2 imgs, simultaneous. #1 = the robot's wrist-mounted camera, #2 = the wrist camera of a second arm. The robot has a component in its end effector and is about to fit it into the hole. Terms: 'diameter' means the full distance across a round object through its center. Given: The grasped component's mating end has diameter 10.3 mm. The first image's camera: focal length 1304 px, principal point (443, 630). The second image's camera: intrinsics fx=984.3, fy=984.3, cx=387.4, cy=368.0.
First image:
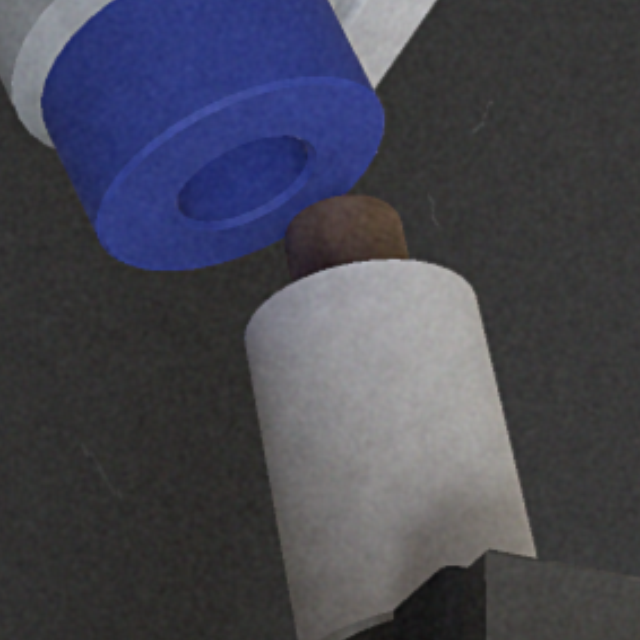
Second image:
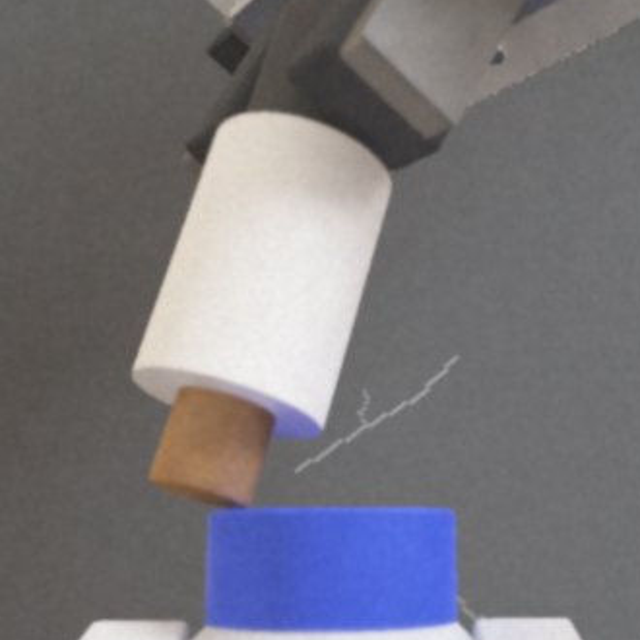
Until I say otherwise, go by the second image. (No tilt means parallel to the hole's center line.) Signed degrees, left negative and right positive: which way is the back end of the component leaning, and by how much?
+16°
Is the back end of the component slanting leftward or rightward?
It slants rightward.
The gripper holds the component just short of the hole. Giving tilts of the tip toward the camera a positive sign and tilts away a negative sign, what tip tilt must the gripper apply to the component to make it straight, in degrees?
-7°
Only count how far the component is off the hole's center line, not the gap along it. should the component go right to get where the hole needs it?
yes
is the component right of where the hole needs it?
no
